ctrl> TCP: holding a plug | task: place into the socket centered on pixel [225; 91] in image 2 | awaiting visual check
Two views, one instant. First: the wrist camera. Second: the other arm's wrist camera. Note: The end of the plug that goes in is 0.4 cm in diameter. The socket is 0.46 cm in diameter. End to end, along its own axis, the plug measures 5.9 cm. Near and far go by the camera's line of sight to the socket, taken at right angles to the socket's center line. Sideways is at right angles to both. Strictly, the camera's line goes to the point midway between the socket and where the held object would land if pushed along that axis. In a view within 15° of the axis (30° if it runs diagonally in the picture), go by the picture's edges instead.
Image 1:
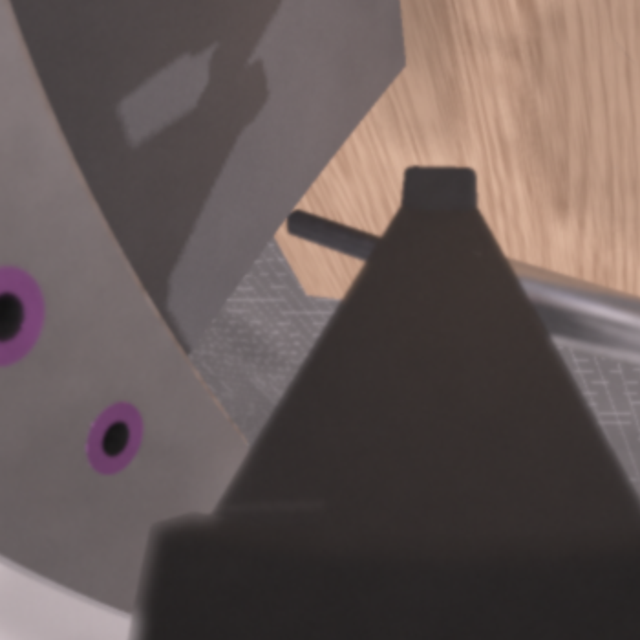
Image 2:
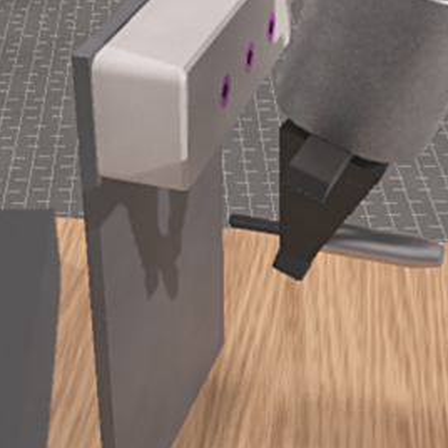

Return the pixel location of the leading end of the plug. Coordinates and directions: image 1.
[291, 220]
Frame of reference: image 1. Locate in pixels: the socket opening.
[115, 439]
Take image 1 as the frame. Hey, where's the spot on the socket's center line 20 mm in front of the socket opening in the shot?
[261, 515]
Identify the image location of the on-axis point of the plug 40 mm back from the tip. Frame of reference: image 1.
[562, 309]
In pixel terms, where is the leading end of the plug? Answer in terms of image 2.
[230, 220]
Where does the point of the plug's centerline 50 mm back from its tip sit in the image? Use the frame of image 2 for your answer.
[406, 250]
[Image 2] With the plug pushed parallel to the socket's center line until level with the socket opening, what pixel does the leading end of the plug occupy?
[224, 219]
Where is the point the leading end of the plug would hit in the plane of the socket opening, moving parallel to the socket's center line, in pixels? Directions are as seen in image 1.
[281, 218]
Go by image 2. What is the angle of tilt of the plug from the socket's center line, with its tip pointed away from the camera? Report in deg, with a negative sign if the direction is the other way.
6
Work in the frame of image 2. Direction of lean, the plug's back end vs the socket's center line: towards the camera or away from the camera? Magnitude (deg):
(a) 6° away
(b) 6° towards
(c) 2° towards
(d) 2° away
b
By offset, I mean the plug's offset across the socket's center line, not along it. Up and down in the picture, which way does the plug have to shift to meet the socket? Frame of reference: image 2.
Up
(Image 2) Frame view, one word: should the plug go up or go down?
up
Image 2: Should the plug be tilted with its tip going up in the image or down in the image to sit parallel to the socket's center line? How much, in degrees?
Up, 1°
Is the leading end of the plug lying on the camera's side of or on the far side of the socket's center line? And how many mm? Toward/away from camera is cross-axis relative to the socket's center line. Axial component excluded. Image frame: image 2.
Far side, 19.6 mm
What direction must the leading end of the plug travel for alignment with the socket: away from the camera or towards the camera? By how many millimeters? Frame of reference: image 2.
Towards, 19.6 mm
